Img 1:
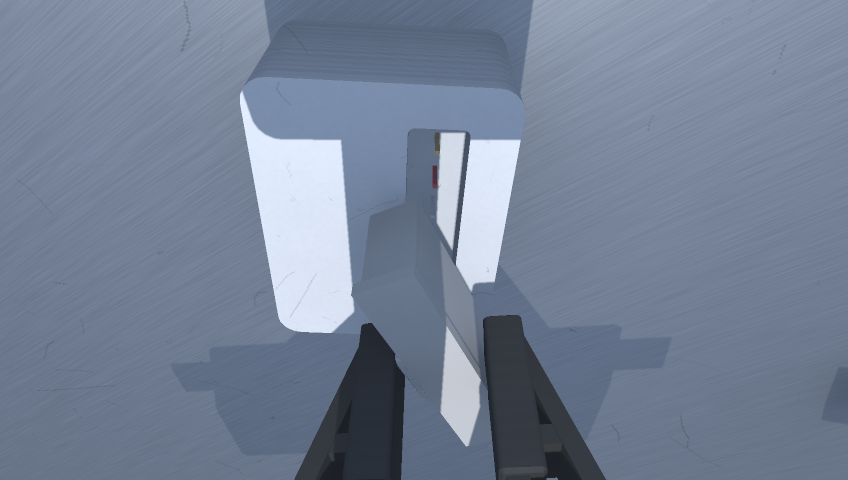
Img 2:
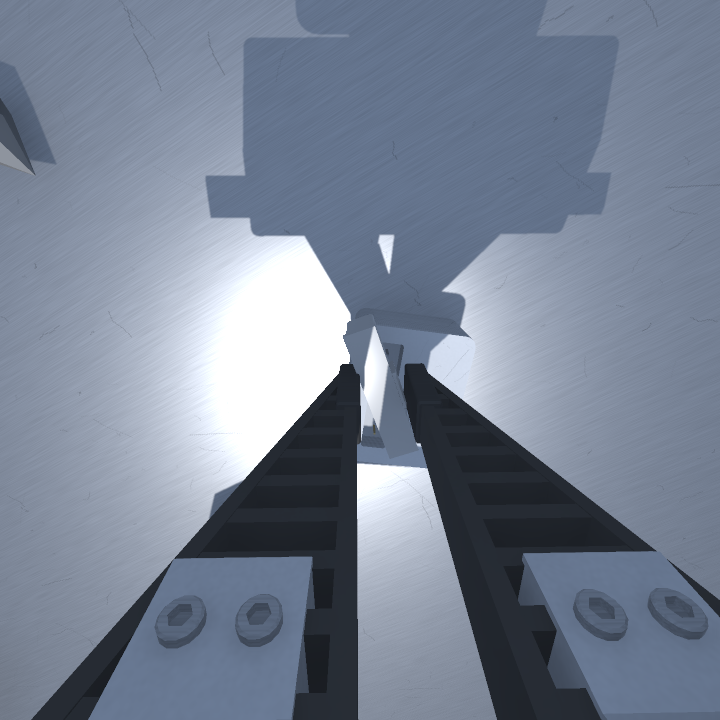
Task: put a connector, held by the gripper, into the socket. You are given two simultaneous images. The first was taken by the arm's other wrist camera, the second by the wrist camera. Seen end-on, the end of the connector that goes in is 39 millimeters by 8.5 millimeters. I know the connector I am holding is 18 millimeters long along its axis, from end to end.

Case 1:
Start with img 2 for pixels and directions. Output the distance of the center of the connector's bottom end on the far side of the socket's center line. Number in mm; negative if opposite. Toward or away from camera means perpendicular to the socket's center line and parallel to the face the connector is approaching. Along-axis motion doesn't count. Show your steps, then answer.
Img 2: leading end at (379, 372), socket at (381, 398)
Img 1: leading end at (442, 289), socket at (431, 237)
Let g be the gap along the axis, d the offset away from img 2's camera, and s the offset to the right in img 2
s ≈ 0.5 mm
In img 2 it looks -8.2 mm out along the axis: 0.45 g + 0.89 d = -8.2
In img 1 it looks 9.1 mm out along the axis: 0.64 g - 0.75 d + 0.17 s = 9.1
Solving: g = 2.1 mm, d = -10.3 mm
Answer: -10.3

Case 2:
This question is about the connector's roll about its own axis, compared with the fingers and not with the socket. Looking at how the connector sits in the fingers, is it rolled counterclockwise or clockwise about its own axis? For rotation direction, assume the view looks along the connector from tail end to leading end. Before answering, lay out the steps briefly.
Across its leading end, its midline runs from (366, 376) to (391, 368)
Square in the fingers, that would run from (366, 372) to (392, 372)
So it's rolled about 19° counterclockwise
Answer: counterclockwise

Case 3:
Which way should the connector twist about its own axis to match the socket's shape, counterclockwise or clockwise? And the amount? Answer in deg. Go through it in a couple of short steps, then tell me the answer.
Across its leading end, its midline runs from (366, 376) to (391, 368)
Matched to the socket, that would run from (366, 371) to (392, 374)
So it's rolled about 27° counterclockwise
Answer: 27° clockwise

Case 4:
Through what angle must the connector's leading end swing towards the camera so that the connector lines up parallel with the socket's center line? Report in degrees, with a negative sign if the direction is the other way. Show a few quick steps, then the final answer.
Leading end at (379, 372)
10 mm back along its center line: (381, 385)
If it were straight, that would be at (381, 385)
The difference has a component of 0.0 px towards the camera
At about 3.04 px/mm, that's 0.0 / 3.04 = 0.0 mm
Its tail end leans asin(0.0 / 10) = 0° that way
Answer: 0
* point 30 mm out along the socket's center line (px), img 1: (432, 393)
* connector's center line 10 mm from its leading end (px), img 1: (443, 334)
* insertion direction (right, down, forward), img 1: [0.01, -0.64, 0.77]
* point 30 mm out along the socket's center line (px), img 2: (388, 449)
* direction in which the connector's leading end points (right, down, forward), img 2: [-0.01, -0.35, 0.93]
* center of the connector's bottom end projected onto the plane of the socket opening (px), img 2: (378, 370)
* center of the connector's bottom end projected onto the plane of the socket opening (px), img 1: (441, 281)
